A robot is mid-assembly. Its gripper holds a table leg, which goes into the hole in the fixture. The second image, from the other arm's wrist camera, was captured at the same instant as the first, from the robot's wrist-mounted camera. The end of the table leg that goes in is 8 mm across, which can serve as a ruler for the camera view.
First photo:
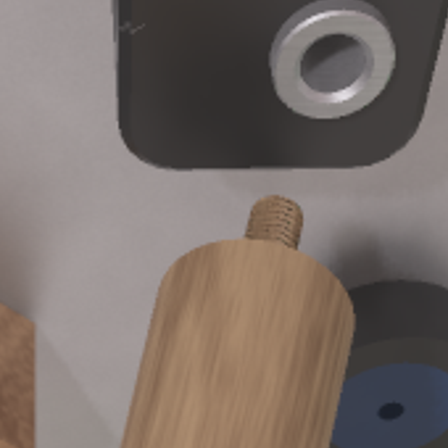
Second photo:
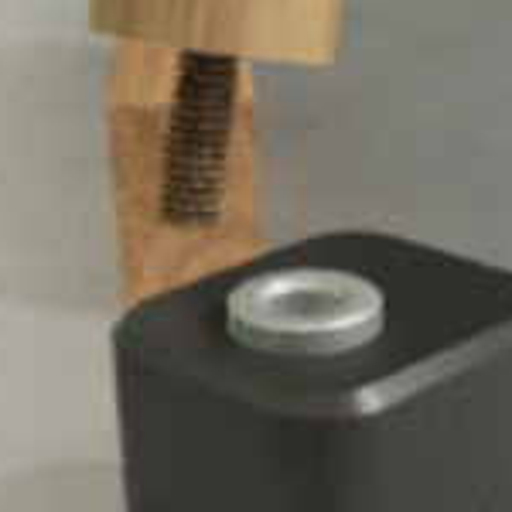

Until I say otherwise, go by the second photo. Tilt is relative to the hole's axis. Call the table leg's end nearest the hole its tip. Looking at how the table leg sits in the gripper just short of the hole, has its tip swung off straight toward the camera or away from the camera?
Its tip has swung 11° toward the camera.
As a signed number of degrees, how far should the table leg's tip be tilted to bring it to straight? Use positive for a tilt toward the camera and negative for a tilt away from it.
-11°
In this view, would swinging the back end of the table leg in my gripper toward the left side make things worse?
No
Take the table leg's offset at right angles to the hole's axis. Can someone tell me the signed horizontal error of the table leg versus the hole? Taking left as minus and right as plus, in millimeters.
-12.1 mm
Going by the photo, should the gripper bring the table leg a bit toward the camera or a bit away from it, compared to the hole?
A bit toward the camera, 20.1 mm.
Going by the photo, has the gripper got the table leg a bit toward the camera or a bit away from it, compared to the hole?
A bit away from the camera, 20.1 mm.
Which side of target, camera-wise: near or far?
Far.
